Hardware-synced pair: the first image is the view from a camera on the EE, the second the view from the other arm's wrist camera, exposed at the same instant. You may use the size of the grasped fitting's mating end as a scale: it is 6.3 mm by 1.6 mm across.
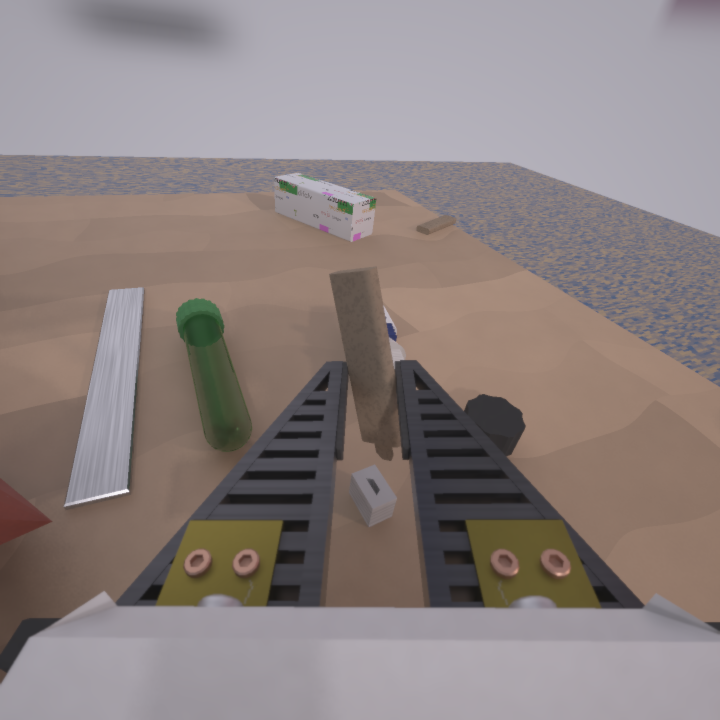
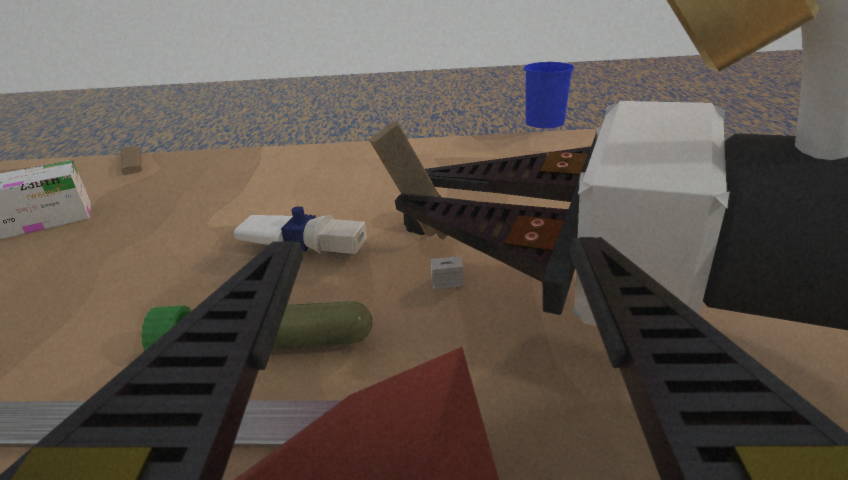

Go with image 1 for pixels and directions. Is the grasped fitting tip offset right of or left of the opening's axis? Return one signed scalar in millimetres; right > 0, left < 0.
+2.4
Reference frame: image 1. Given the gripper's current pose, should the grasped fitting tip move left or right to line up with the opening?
left
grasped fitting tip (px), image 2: (445,237)
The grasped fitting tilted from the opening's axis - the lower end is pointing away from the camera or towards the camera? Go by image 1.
towards
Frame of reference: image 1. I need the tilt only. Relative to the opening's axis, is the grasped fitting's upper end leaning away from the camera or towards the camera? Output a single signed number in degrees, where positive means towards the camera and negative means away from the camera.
-15
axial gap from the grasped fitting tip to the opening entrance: 12.0 mm
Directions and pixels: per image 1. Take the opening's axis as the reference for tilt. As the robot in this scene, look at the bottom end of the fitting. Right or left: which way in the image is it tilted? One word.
right
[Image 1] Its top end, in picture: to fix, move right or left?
right
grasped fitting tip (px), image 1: (387,459)
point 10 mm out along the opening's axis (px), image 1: (377,466)
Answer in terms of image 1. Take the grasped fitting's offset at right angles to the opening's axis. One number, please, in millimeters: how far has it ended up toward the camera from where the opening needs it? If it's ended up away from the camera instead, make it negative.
-1.9 mm
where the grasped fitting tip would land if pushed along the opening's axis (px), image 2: (446,259)
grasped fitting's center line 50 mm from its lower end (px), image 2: (394,149)
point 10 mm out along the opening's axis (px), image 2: (446,244)
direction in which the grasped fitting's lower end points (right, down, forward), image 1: [0.18, 0.93, 0.33]
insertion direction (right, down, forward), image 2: [0.05, 0.86, 0.50]
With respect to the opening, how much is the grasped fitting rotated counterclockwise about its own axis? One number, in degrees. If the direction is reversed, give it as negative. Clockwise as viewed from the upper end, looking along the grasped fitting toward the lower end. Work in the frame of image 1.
+29
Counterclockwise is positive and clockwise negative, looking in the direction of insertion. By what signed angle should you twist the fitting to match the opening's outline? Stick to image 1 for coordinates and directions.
-29°
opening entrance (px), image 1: (373,485)
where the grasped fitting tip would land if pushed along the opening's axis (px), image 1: (382,482)
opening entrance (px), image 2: (446,262)
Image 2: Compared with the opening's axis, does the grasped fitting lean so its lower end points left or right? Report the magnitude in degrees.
right, 23 deg
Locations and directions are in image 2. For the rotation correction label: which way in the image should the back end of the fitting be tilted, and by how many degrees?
Right, 23°
